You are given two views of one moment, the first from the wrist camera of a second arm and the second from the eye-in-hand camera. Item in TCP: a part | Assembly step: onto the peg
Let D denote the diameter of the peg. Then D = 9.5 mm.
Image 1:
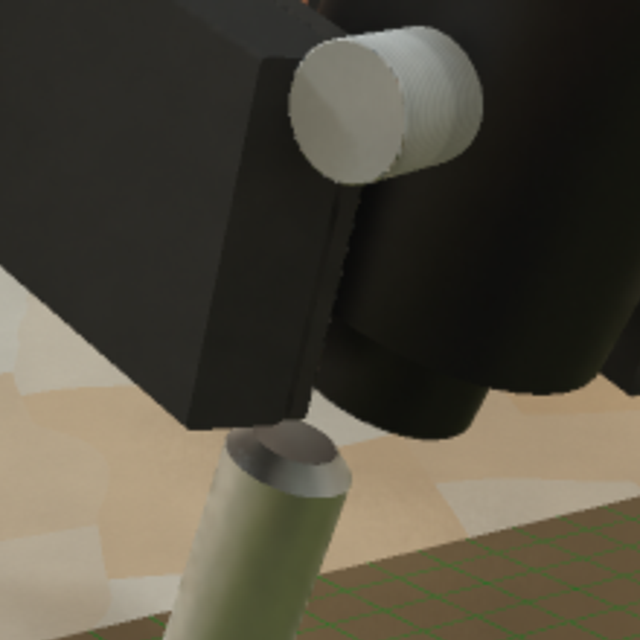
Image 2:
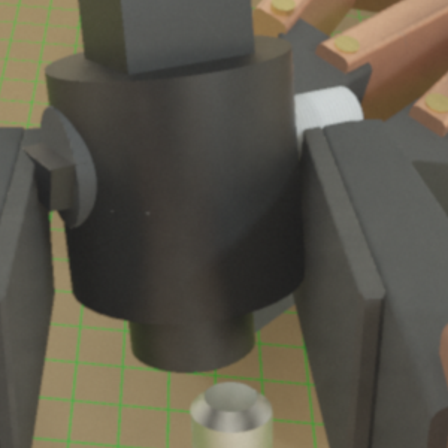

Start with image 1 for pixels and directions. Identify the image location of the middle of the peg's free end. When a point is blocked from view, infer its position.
(295, 440)
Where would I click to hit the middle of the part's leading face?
(379, 377)
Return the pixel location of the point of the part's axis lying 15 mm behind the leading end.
(469, 191)
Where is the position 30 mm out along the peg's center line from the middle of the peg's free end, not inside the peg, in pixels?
(434, 28)
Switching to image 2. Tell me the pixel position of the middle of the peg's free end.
(230, 396)
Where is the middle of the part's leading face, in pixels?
(193, 345)
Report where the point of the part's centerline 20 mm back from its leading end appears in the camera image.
(177, 181)
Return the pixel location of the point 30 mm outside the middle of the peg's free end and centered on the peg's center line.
(223, 156)
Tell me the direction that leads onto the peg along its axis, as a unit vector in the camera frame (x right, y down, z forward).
[0.08, 0.93, 0.35]
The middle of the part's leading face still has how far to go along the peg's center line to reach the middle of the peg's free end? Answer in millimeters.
6.1 mm
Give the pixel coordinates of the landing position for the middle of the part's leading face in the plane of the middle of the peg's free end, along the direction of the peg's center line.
(195, 390)
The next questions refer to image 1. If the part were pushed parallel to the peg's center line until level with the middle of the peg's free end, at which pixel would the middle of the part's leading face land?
(353, 450)
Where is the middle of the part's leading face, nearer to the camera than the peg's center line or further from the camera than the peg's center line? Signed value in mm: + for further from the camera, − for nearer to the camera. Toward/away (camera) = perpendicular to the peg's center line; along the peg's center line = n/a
1.6
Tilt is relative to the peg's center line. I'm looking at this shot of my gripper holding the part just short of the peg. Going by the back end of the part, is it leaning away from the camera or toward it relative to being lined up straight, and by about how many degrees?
Toward the camera, 2.2°
